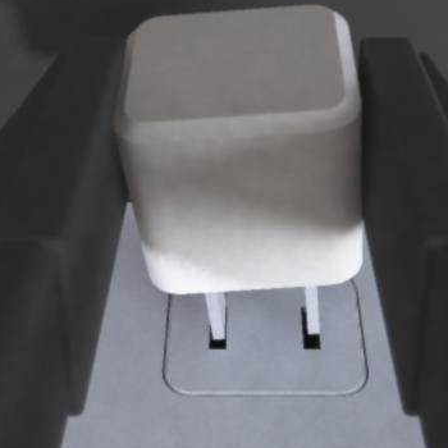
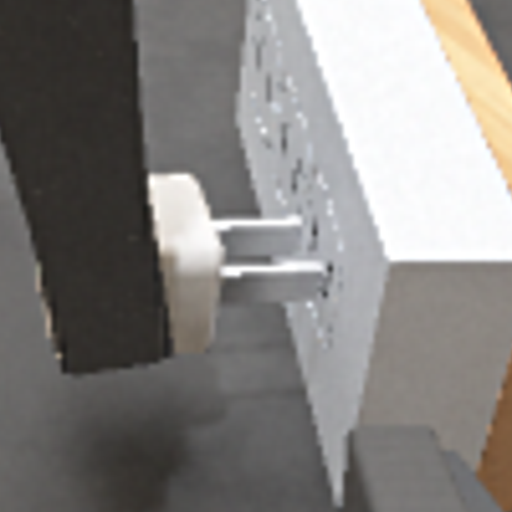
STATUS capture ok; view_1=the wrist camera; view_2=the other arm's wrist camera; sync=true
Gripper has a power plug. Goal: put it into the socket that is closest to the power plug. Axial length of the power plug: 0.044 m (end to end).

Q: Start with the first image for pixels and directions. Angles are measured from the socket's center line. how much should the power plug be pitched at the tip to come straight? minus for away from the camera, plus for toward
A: +2.0°

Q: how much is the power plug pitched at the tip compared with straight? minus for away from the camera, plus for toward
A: -2.0°

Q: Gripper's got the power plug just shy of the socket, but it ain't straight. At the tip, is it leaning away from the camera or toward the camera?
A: Away

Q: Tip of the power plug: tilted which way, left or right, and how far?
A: 5.2° to the right

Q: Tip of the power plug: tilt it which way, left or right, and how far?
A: 5.2° to the left
